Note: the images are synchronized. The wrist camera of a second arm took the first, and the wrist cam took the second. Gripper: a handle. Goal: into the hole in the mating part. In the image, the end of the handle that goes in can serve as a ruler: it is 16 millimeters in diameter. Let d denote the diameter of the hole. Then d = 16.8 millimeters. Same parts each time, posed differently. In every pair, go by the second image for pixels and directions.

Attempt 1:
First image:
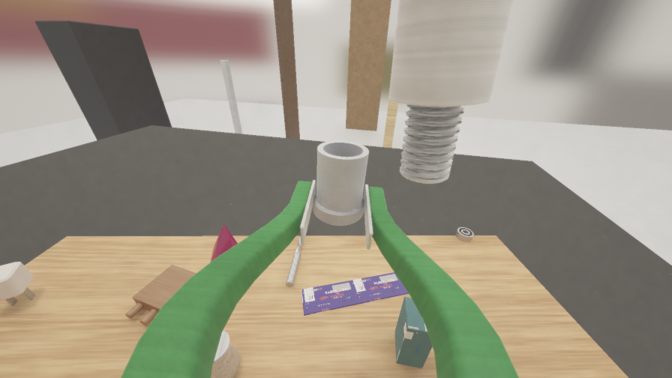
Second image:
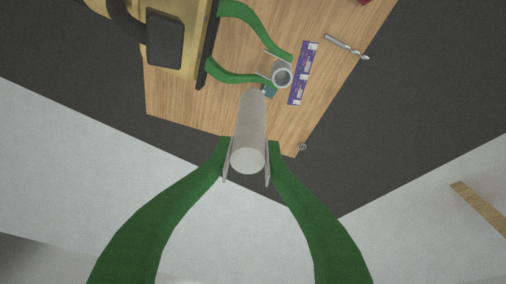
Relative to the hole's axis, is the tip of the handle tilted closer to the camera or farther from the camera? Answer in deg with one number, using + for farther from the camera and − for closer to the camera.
5.1
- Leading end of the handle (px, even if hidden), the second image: [253, 93]
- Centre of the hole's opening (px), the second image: [282, 78]

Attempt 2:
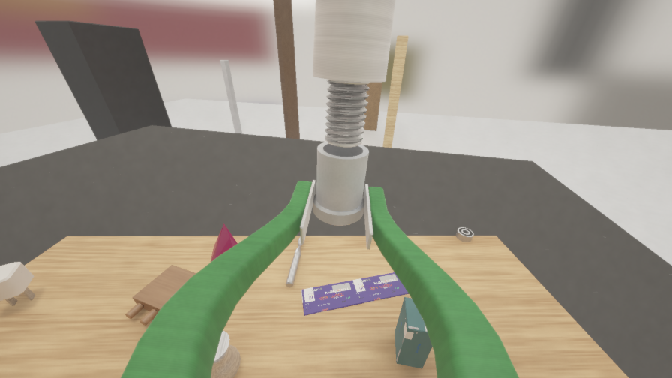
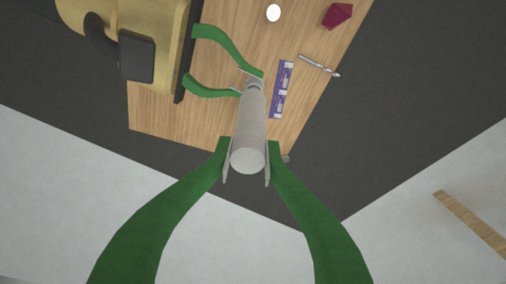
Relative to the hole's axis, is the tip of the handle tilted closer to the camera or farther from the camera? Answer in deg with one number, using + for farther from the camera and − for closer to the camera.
0.0
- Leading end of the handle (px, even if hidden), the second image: [253, 93]
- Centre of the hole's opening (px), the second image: [253, 92]
